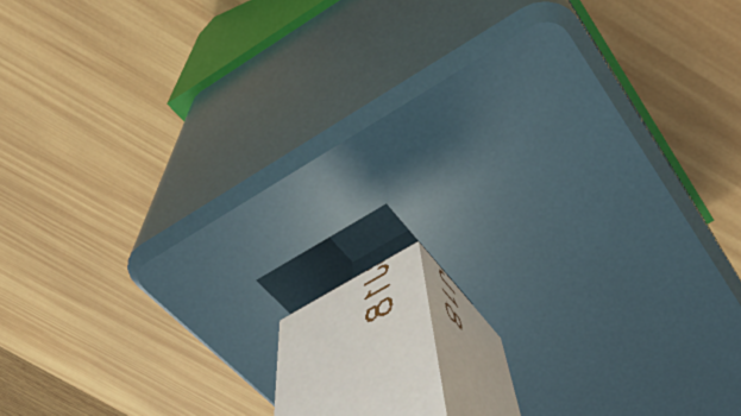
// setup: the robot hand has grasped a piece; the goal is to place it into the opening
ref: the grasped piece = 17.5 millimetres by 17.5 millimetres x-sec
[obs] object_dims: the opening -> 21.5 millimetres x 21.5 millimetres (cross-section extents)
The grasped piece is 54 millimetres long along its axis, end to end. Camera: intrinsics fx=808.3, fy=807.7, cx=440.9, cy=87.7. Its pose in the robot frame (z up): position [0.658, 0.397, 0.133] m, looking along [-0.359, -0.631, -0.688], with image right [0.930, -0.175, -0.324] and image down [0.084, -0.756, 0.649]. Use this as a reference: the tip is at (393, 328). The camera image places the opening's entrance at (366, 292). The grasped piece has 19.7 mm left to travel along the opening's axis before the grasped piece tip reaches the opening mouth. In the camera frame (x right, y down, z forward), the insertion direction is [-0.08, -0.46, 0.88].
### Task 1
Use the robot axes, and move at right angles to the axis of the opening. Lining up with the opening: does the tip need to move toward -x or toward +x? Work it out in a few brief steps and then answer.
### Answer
Move to the right ≈ -3.2 mm, along [0.90, -0.22, -0.39]
Move further from the camera ≈ 12.3 mm, along [-0.12, -0.96, 0.27]
x: -3.2 × 0.9 + 12.3 × -0.12 = -4.4 mm
Answer: -x
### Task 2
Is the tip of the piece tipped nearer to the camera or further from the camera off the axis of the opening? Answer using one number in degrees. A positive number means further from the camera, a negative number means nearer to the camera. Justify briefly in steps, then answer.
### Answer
Tip at (393, 328)
10 mm back along its center line: (401, 402)
If it were straight, that would be at (396, 401)
The difference has a component of 1.4 px further from the camera
At about 7.13 px/mm, that's 1.4 / 7.13 = 0.2 mm
Its back end leans asin(0.2 / 10) = 1° that way, so its tip points nearer to the camera
Answer: -1
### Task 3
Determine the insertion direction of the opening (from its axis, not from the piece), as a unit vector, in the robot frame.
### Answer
[-0.43, -0.19, -0.88]
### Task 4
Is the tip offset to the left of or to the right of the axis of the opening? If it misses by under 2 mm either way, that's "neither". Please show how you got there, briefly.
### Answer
Tip at (393, 328), opening at (366, 292)
Gap along the axis ≈ 19.7 mm
Pushed straight in, it lands at (389, 219)
Its miss has a component of 23.8 px to the right
Scale that way ≈ 7.45 px/mm
Offset = 23.8 / 7.45 = 3.2 mm
Answer: Right
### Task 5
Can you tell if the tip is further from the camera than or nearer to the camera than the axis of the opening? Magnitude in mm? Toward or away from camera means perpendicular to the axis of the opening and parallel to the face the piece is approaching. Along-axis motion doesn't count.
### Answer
12.3 mm nearer
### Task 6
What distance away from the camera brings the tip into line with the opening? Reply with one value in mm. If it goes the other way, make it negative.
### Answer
12.3
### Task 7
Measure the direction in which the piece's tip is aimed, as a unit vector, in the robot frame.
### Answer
[-0.47, -0.16, -0.87]
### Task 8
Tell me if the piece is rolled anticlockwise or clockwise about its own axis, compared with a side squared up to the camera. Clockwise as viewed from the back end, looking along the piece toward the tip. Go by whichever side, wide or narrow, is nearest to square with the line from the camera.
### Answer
Anticlockwise
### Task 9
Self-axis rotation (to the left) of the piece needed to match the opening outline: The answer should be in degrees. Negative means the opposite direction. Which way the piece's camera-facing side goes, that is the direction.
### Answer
1
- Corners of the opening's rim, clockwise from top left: (255, 280), (386, 203), (473, 303), (349, 371)
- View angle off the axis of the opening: 42°
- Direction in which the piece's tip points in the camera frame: [-0.13, -0.48, 0.87]
